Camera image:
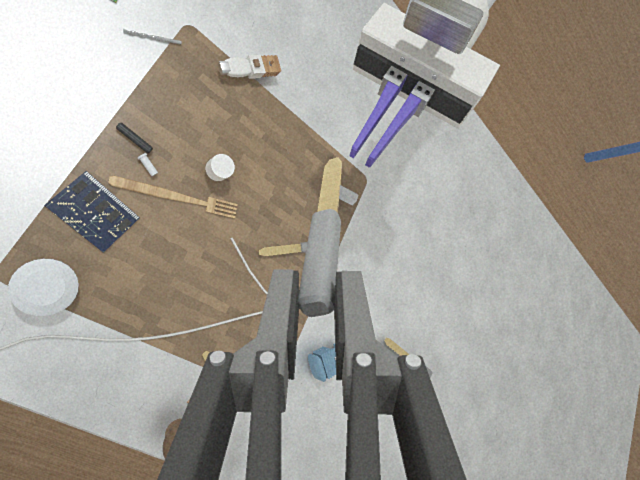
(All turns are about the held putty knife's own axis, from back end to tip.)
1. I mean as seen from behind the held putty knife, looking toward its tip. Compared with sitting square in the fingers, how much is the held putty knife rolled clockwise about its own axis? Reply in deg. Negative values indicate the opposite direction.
-22.4

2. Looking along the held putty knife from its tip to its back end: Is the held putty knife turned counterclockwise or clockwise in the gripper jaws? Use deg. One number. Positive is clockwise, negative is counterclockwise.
22.4

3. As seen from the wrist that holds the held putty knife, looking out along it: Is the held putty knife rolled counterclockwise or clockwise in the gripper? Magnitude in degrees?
Counterclockwise, 22.4°

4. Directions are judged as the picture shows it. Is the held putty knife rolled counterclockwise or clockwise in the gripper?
Counterclockwise
